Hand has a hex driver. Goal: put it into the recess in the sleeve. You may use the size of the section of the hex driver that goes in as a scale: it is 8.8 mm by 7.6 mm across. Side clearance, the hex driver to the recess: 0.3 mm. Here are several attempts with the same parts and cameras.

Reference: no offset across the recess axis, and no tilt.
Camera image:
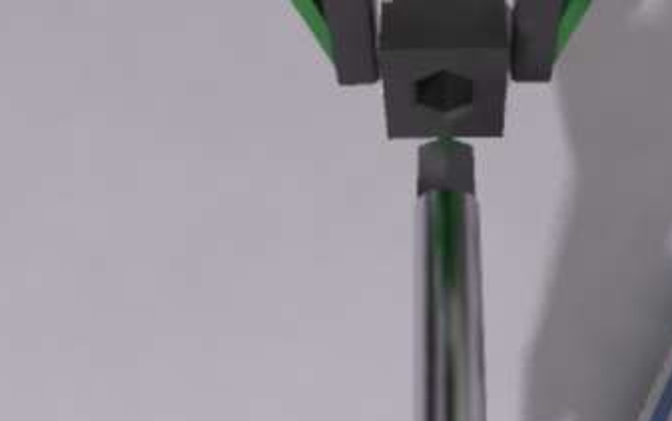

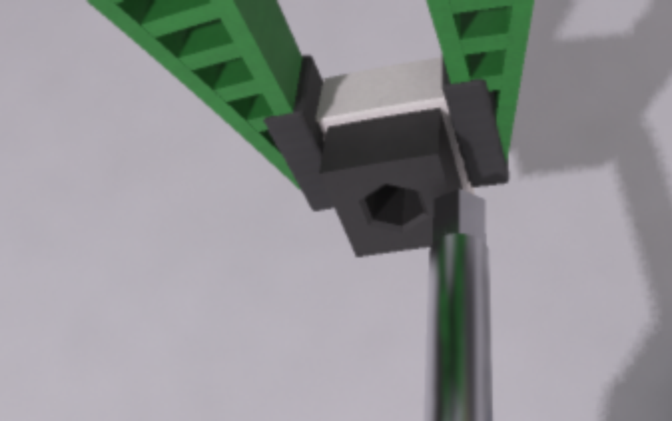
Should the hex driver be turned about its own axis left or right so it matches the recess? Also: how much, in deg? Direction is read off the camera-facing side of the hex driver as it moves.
Left, 11.3°

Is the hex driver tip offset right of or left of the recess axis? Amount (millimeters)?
Right, 9.8 mm

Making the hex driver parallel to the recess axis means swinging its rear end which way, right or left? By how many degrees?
Left, 0.6°

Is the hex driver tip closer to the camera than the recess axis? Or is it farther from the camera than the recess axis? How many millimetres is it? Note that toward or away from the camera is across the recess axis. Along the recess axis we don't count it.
Closer, 1.9 mm

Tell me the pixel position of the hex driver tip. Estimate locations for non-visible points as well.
(459, 206)

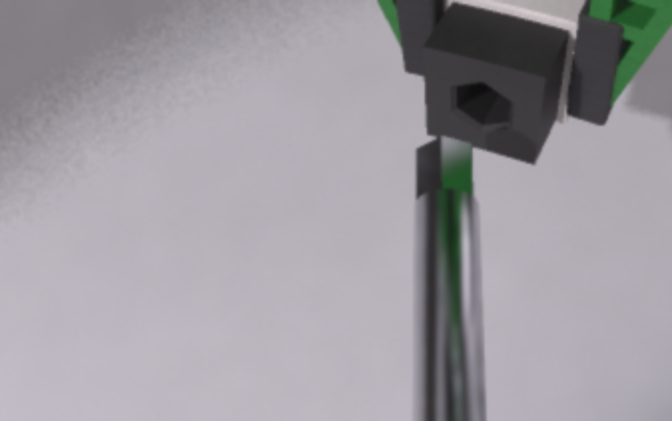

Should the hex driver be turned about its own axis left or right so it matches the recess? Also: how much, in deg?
Right, 6.7°

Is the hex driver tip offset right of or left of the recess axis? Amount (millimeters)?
Left, 1.4 mm

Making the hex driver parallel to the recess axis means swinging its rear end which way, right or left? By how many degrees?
Left, 20.8°

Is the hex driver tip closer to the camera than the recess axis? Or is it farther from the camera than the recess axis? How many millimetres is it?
Closer, 1.0 mm

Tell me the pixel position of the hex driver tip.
(445, 153)

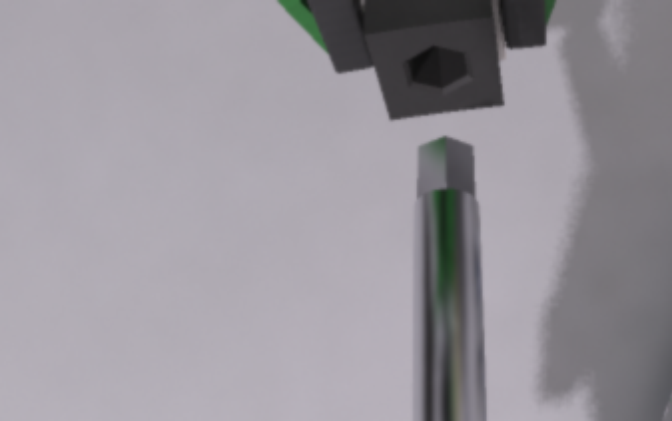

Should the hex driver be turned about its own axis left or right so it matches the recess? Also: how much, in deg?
Left, 6.9°

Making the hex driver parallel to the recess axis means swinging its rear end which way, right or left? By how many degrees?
Right, 3.1°

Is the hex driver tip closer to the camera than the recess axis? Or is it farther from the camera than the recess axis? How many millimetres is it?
Farther, 1.8 mm

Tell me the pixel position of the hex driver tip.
(445, 153)

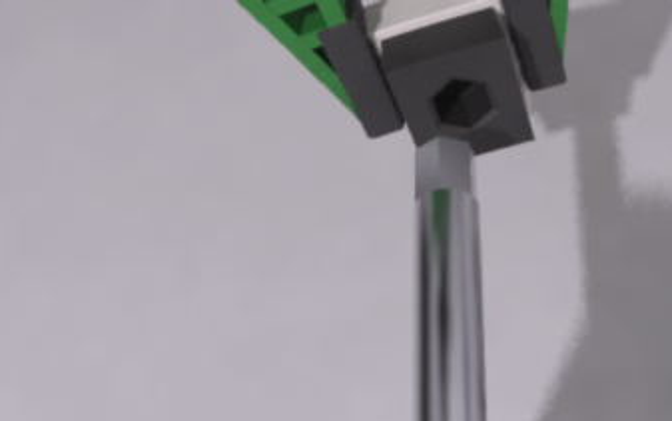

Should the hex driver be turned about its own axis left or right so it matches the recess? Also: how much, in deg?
Left, 3.6°

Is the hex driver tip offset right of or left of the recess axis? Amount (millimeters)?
Left, 4.0 mm

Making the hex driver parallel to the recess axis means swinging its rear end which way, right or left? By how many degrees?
Right, 8.2°

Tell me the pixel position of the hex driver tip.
(445, 153)

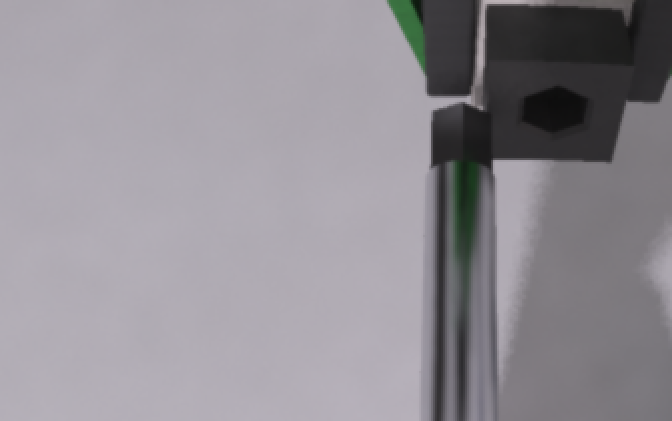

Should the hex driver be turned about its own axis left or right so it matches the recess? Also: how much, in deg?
Left, 3.8°

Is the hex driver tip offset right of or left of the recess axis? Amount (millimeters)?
Left, 12.3 mm

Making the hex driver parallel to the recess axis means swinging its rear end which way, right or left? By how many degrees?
Right, 1.8°

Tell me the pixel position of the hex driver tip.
(460, 118)

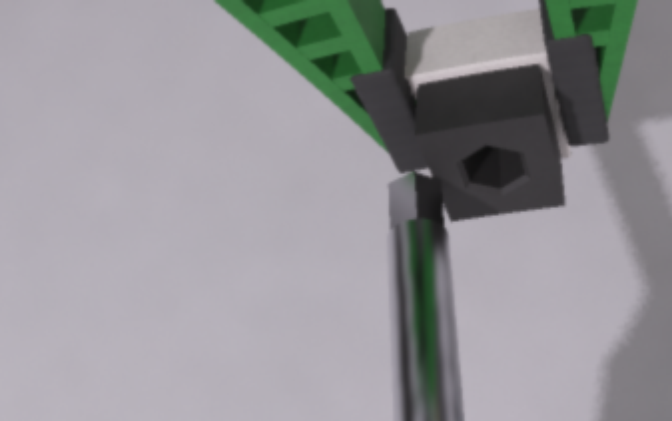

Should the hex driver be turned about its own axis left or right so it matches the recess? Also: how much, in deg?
Left, 14.3°

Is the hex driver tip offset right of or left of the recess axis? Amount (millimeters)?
Left, 11.4 mm

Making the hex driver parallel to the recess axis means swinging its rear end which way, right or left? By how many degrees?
Left, 4.1°

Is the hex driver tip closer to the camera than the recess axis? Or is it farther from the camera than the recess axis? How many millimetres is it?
Farther, 3.6 mm

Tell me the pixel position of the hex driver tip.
(415, 189)
